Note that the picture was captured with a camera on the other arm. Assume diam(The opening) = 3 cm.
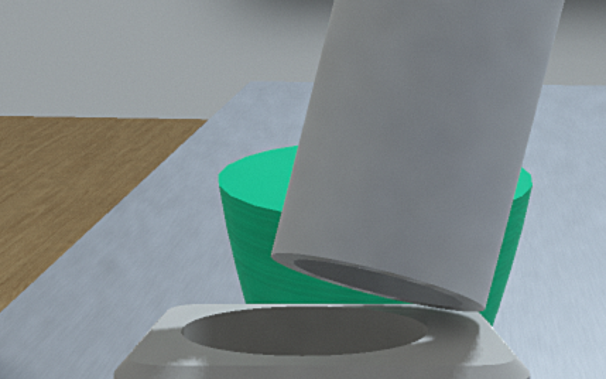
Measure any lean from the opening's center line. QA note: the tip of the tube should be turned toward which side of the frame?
Right
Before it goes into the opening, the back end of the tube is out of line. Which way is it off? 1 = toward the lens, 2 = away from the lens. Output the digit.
2
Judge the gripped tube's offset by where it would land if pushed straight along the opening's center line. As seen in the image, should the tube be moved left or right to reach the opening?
Left
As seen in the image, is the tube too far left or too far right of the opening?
Too far right
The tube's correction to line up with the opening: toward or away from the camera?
Toward
